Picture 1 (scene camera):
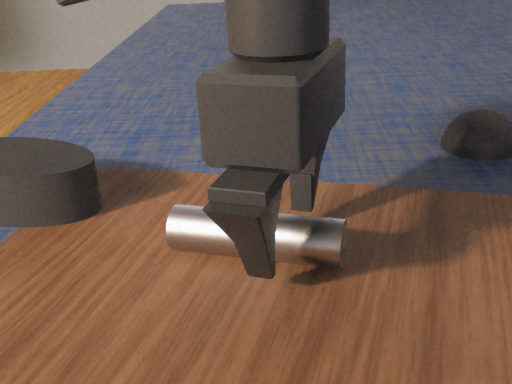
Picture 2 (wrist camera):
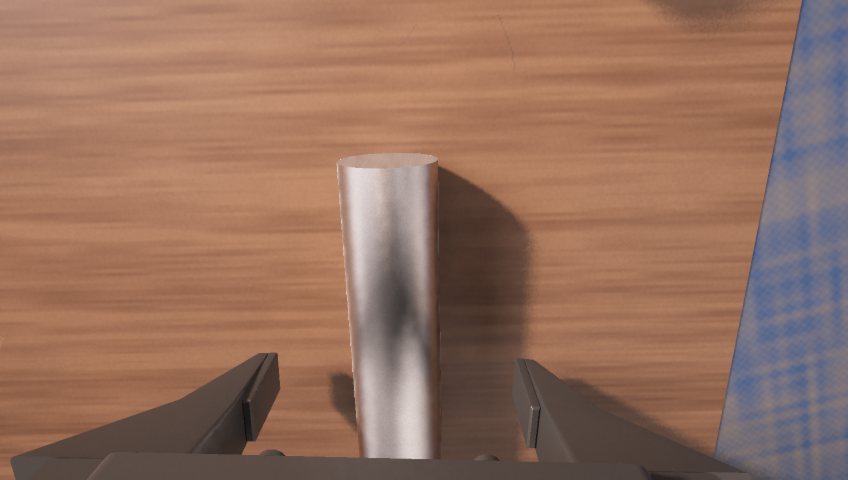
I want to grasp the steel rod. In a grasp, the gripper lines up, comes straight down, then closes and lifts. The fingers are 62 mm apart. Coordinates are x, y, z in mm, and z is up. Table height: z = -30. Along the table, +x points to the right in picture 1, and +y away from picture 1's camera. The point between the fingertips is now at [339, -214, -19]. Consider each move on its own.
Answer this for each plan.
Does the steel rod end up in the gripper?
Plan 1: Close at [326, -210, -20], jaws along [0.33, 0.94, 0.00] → Yes
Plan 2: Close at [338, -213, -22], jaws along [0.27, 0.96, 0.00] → Yes
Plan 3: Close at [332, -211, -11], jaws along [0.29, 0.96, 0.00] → No
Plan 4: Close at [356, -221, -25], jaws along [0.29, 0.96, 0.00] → Yes
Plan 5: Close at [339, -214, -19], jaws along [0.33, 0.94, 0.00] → Yes
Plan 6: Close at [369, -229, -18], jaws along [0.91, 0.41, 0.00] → No
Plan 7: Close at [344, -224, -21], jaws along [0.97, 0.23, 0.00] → No
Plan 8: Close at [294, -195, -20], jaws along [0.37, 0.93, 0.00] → Yes
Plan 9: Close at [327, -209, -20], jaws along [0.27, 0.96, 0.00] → Yes
